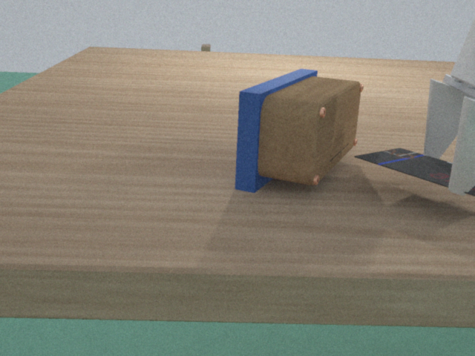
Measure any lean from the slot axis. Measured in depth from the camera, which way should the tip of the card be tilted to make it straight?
Toward the camera
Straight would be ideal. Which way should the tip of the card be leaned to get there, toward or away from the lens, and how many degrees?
Toward the lens, 24°
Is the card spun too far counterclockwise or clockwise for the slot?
Clockwise
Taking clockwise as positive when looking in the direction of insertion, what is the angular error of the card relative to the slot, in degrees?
3°
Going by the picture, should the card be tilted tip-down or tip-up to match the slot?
tip-down
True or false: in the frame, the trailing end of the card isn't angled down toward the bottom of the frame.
False
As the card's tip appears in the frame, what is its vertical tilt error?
Tip tilted up
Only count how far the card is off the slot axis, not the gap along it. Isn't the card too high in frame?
Yes
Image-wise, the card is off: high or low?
High
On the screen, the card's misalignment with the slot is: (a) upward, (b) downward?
(a) upward
